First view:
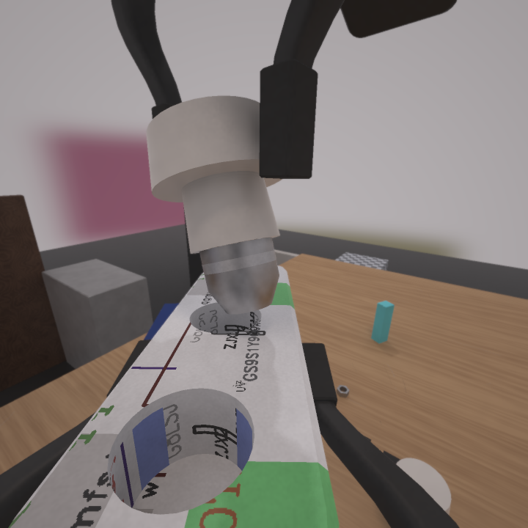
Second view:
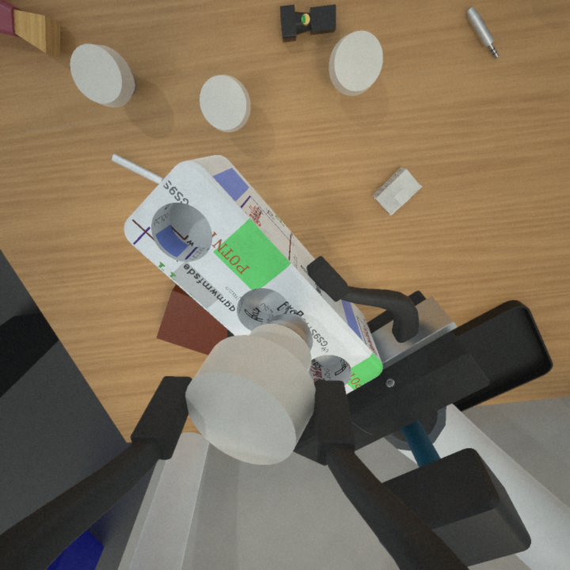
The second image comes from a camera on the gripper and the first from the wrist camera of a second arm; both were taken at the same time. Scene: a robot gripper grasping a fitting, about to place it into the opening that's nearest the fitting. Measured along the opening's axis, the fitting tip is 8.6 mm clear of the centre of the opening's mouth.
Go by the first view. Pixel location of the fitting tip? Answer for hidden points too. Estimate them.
(249, 307)
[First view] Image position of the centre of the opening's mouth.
(226, 315)
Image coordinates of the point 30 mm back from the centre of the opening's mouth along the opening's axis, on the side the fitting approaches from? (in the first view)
(223, 230)
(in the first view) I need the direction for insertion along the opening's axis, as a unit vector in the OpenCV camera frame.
[-0.02, 0.96, 0.29]
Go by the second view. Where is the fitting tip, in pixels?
(293, 327)
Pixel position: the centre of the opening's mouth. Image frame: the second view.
(263, 312)
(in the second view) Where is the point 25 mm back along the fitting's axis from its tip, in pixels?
(272, 362)
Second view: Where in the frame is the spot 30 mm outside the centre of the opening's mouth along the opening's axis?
(255, 353)
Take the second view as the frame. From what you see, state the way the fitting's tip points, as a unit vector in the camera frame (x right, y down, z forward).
[0.32, -0.41, 0.85]
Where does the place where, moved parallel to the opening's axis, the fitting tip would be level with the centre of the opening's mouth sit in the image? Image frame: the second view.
(293, 317)
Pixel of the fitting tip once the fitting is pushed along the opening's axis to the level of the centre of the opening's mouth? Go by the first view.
(249, 332)
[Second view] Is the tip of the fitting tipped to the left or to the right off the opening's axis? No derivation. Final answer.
right
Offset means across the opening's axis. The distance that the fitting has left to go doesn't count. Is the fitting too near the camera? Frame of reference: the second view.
No
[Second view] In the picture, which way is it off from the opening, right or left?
right
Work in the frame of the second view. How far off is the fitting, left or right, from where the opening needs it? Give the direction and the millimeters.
14.4 mm right
